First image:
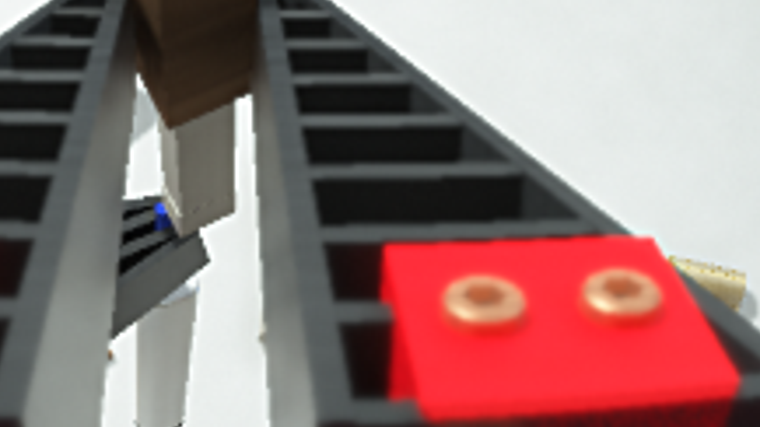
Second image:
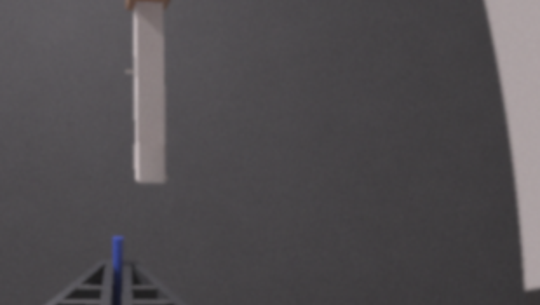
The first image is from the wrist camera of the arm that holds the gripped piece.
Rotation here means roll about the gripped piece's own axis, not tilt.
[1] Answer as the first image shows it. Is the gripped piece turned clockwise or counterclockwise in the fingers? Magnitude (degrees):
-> 27° counterclockwise
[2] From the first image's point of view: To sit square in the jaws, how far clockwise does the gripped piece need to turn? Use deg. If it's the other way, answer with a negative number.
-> 27
